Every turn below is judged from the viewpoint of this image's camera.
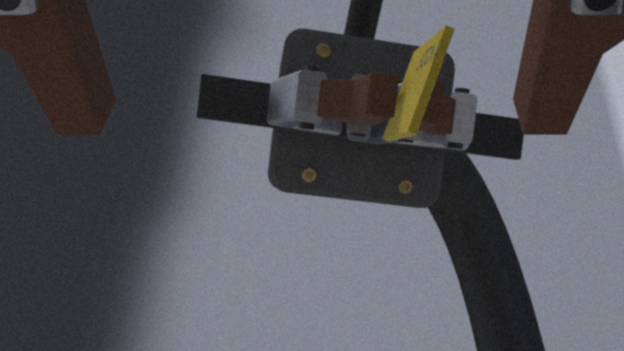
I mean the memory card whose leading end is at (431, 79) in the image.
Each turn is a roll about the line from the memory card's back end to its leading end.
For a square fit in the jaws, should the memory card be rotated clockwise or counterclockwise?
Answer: Counterclockwise
